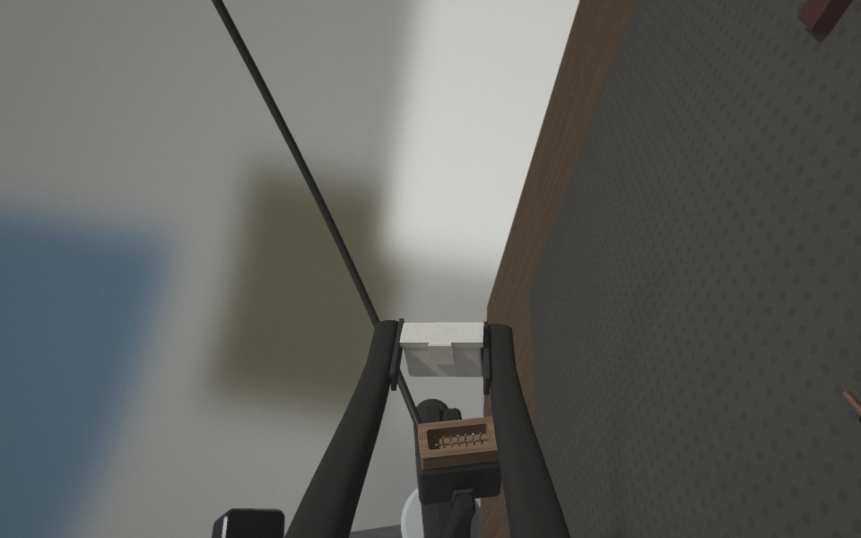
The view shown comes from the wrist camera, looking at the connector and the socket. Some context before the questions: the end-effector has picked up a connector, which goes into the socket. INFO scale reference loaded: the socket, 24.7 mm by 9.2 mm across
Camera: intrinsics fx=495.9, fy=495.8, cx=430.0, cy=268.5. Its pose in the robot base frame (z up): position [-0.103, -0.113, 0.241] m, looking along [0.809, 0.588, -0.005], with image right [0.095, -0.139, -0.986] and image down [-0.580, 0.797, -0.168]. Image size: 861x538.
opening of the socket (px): [458, 436]
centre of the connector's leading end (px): [446, 367]
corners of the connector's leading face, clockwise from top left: [412, 357], [484, 358], [483, 377], [408, 376]
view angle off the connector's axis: 44°
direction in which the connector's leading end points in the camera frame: [0.12, 0.81, 0.57]
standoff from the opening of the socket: 46.1 mm
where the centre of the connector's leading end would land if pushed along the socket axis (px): [445, 452]

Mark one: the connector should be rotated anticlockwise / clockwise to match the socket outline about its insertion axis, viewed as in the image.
anticlockwise

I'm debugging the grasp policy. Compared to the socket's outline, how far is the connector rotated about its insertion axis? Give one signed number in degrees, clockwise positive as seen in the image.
14°

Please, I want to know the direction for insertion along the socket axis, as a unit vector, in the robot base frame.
[0.00, 0.99, -0.15]

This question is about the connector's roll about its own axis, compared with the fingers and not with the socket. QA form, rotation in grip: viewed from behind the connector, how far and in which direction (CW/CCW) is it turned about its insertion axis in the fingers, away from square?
3° CW

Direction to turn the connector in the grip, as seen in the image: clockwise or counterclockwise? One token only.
counterclockwise

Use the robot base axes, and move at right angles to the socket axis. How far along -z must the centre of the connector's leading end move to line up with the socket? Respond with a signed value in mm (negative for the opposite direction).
4.5

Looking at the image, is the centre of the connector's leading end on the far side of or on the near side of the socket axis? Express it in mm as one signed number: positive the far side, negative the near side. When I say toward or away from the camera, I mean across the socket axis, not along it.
-7.2

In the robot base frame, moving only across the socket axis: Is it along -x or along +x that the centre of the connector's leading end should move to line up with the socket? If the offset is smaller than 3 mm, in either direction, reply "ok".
+x

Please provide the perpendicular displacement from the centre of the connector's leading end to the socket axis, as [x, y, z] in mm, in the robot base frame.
[7.4, -0.7, -4.5]

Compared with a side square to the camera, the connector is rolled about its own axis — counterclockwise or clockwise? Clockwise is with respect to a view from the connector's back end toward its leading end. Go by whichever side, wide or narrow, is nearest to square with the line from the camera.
clockwise

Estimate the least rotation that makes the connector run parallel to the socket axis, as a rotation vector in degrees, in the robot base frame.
[6, 0, 0]
